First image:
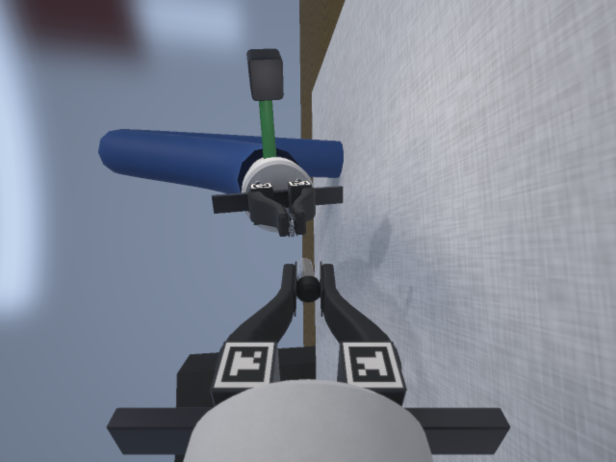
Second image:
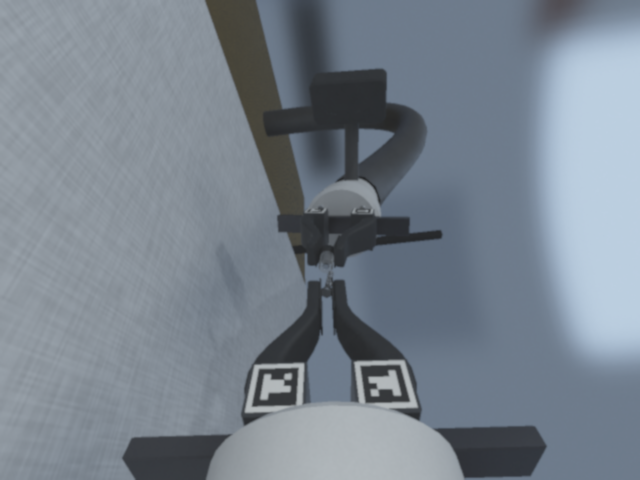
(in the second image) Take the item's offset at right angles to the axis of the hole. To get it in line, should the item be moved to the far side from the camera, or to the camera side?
To the far side from the camera, 5.9 mm.

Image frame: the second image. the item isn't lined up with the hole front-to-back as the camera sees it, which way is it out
forward, toward the camera

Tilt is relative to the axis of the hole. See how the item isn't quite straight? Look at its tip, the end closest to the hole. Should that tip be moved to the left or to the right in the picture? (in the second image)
Left

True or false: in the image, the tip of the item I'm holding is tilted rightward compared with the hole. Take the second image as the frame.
True

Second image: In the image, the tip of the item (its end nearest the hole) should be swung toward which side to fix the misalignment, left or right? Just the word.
left

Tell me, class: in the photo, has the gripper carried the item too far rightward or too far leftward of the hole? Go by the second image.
It has carried it too far rightward.
